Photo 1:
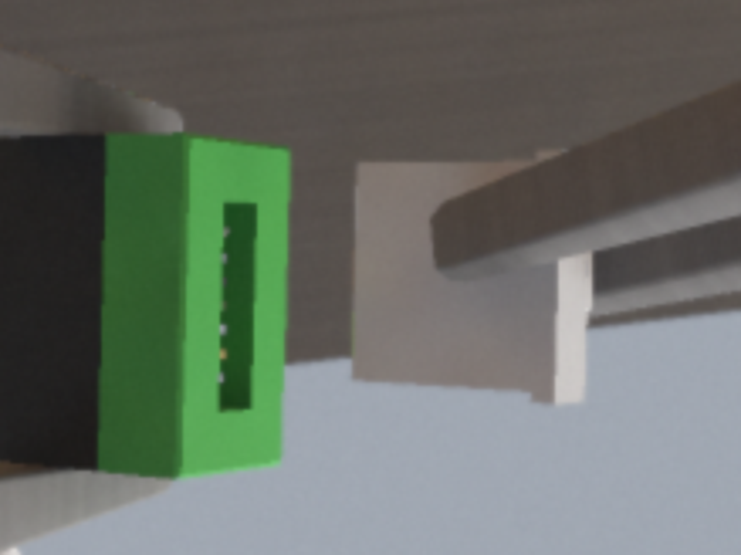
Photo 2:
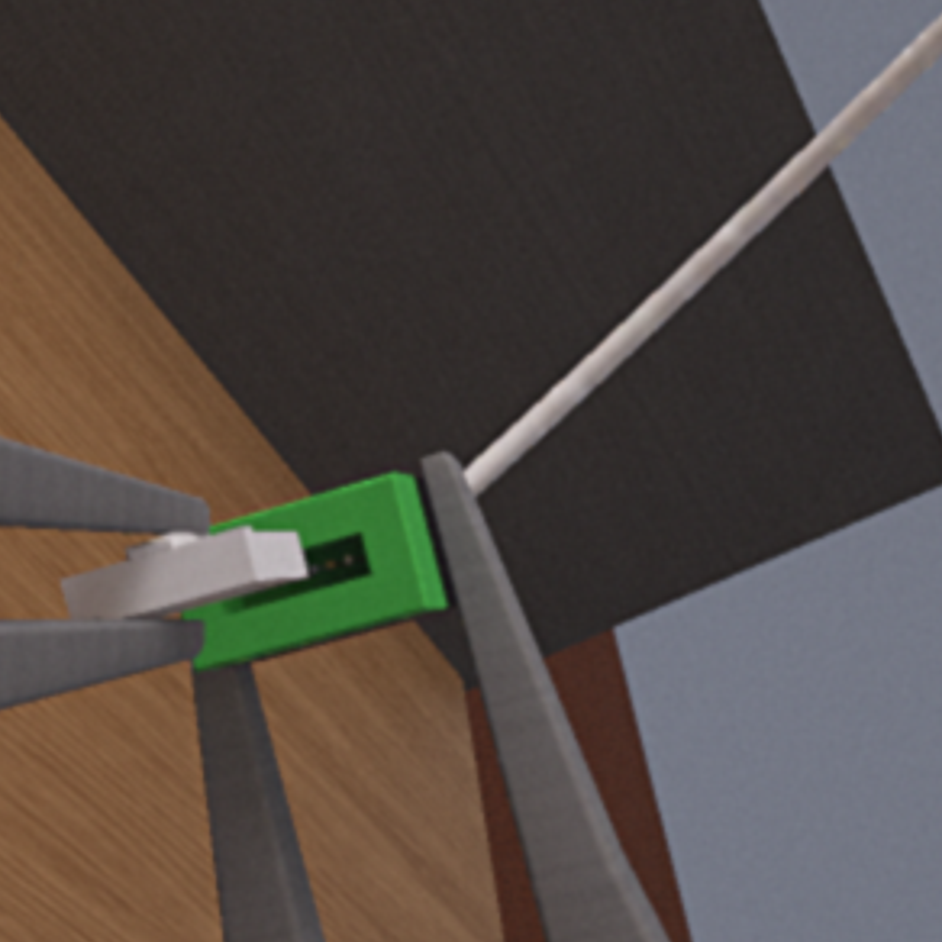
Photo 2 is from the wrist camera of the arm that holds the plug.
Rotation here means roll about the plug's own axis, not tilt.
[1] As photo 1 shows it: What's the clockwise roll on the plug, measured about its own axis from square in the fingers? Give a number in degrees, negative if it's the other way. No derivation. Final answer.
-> -18
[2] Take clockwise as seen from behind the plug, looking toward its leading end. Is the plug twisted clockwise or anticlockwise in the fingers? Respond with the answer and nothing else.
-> Anticlockwise
